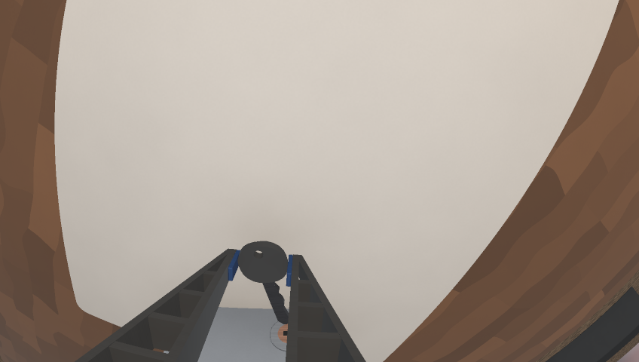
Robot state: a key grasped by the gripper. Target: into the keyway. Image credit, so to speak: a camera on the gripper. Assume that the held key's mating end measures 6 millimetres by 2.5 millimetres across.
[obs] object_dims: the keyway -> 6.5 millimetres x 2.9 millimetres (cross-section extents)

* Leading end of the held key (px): [285, 322]
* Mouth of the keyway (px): [290, 333]
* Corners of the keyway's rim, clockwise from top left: [283, 330], [296, 330], [296, 335], [283, 335]
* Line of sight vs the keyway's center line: 34 degrees
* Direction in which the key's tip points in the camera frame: [0.18, 0.87, 0.46]
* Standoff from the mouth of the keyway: 6.3 mm
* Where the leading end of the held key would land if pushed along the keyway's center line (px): [286, 329]

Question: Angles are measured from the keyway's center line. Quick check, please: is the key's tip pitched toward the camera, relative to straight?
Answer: Yes

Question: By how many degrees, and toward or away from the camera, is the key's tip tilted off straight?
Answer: 3 degrees, toward the camera.

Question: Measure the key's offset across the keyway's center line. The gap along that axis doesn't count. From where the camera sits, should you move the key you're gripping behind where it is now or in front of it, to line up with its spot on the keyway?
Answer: In front

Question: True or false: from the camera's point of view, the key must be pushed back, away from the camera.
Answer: False
